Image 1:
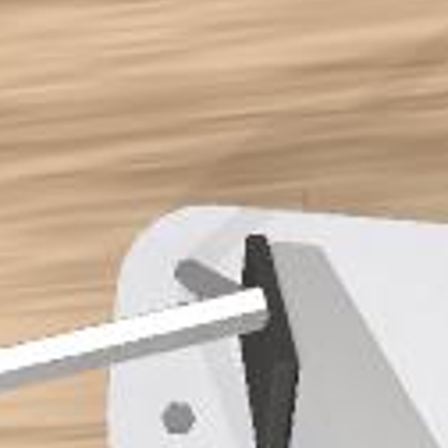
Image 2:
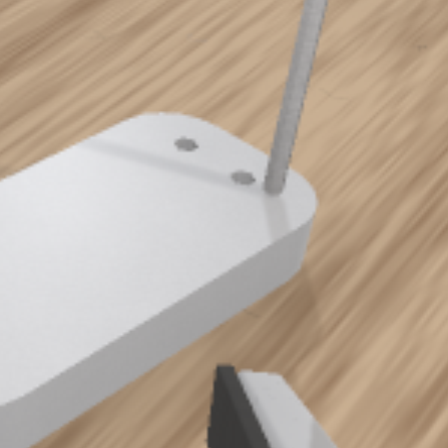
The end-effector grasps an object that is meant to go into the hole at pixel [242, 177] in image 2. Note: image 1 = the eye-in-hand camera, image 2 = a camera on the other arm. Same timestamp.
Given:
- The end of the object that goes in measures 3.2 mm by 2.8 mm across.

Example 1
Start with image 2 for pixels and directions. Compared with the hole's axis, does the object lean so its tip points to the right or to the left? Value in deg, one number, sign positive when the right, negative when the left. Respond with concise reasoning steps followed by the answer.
Tip at x=272, y=190
30 mm back along its center line: x=311, y=19
If it were straight, that would be at x=313, y=13
The difference has a component of 0.0 px to the right
At about 7.32 px/mm, that's 0.0 / 7.32 = 0.0 mm
Its rear end leans asin(0.0 / 30) = 0° that way
So: 0
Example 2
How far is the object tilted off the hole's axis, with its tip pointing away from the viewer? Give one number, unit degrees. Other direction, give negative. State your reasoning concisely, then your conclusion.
If it were straight, the object would be seen about 57° from end-on
It's seen about 53° from end-on
Its rear end leans 57 - 53 = 4° toward the viewer, so its tip points away from the viewer
So: 4
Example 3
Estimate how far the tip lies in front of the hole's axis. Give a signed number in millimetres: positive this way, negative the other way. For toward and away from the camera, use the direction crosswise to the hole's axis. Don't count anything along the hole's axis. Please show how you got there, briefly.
Tip at x=272, y=190, hole at x=242, y=177
Gap along the axis ≈ 0.6 mm
Pushed straight in, it lands at x=271, y=193
Its miss has a component of 9.3 px toward the viewer
Scale that way ≈ 3.61 px/mm
Offset = 9.3 / 3.61 = 2.6 mm
So: 2.6
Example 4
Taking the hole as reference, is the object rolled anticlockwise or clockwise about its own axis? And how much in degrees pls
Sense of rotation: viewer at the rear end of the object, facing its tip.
Hard to tell from this view: somewhere between 6 deg anticlockwise and 37 deg anticlockwise. I'd look again from closer, or from another side.
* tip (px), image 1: x=187, y=271
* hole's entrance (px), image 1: x=186, y=318
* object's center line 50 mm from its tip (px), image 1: x=216, y=293
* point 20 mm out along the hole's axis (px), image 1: x=186, y=336
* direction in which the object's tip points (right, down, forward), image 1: [0.02, 0.08, 1.00]
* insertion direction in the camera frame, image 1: [0.07, 0.05, 1.00]
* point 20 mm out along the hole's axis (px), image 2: x=266, y=64
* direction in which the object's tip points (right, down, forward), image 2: [-0.05, 0.77, 0.64]
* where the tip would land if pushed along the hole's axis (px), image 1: x=187, y=271
